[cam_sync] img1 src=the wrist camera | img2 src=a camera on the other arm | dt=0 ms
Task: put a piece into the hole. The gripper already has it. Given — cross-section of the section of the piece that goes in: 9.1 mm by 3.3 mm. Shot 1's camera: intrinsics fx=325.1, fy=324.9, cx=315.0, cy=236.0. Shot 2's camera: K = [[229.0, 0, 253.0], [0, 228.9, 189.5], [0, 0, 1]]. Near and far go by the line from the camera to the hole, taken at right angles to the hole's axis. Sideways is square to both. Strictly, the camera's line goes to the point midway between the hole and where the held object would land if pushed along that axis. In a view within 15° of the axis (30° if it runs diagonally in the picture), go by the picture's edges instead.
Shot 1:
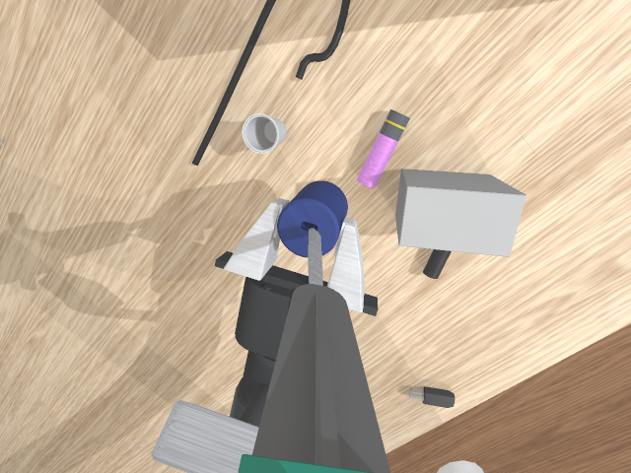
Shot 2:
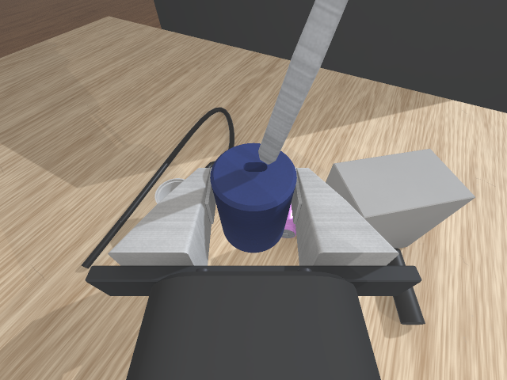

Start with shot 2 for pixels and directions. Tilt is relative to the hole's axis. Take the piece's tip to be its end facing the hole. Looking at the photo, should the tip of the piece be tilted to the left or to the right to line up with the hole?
To the right.

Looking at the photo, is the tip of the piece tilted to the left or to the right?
To the left.

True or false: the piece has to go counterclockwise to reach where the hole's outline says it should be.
True.

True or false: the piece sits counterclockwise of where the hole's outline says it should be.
False.

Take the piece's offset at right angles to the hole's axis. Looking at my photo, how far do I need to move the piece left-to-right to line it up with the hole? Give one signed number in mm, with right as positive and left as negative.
-4 mm

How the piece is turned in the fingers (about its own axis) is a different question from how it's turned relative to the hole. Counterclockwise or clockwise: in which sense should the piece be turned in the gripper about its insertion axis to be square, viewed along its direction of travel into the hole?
Counterclockwise
